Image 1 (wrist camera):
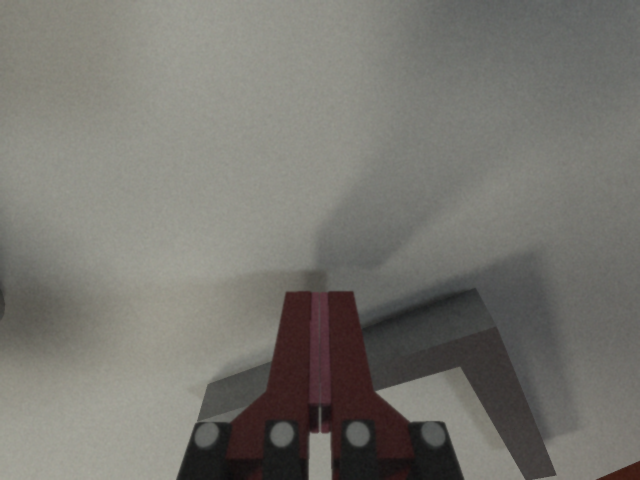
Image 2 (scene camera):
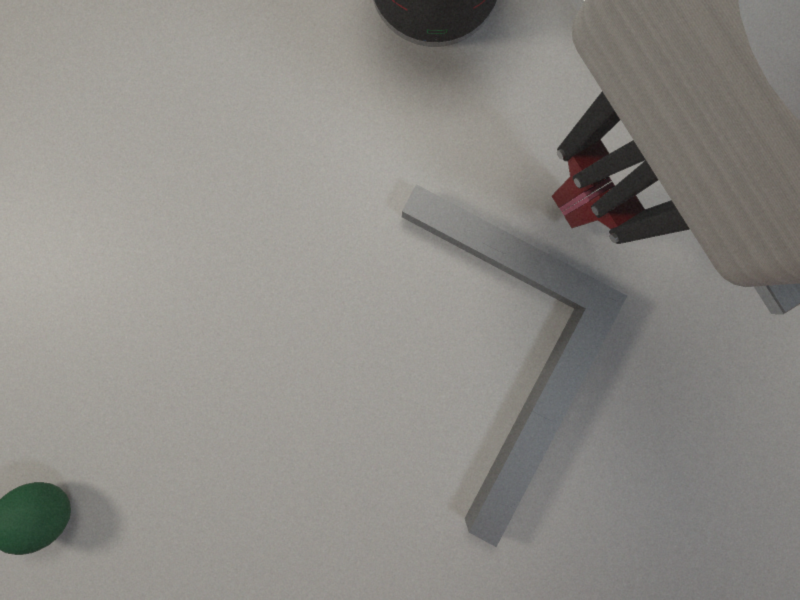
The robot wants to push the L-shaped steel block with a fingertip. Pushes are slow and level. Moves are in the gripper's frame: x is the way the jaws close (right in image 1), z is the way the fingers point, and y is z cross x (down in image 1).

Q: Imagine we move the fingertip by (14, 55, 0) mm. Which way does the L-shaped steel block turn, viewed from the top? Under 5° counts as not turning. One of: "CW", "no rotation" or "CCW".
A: CCW

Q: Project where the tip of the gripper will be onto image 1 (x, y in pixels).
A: (353, 394)

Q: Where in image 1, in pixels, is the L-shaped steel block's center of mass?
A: (430, 394)

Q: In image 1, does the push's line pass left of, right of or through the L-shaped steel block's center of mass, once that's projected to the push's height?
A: Left of it

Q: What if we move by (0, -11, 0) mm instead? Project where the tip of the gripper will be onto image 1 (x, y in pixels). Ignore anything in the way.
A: (319, 282)

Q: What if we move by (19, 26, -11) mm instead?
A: (374, 382)
